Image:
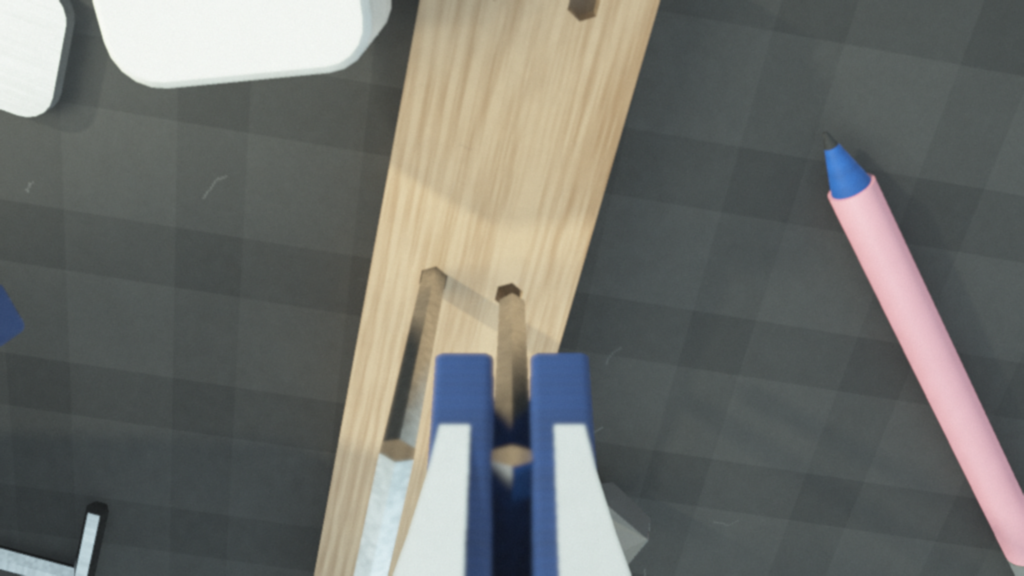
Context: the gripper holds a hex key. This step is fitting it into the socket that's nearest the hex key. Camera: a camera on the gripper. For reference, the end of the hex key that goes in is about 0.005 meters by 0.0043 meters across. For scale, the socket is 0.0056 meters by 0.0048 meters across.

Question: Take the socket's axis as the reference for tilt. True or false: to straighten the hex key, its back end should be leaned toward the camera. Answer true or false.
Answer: false
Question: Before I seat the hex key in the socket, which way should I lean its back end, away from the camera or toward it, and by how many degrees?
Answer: Away from the camera, by 10 degrees.
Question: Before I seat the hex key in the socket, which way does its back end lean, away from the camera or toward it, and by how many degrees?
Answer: Toward the camera, by 10 degrees.
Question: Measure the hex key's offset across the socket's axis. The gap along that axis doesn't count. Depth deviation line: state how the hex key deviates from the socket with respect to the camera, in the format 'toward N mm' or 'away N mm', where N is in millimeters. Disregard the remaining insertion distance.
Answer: toward 3.1 mm
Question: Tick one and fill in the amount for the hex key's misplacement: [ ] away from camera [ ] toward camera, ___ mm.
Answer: Toward camera, 3.1 mm
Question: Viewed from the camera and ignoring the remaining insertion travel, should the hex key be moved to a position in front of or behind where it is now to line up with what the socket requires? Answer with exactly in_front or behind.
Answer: behind
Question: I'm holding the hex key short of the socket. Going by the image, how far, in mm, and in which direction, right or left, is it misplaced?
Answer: 0.6 mm, right
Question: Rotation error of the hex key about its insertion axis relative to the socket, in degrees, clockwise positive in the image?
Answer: -13
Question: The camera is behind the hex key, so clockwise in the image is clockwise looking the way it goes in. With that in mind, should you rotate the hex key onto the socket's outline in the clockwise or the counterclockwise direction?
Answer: Rotate it in the clockwise direction.
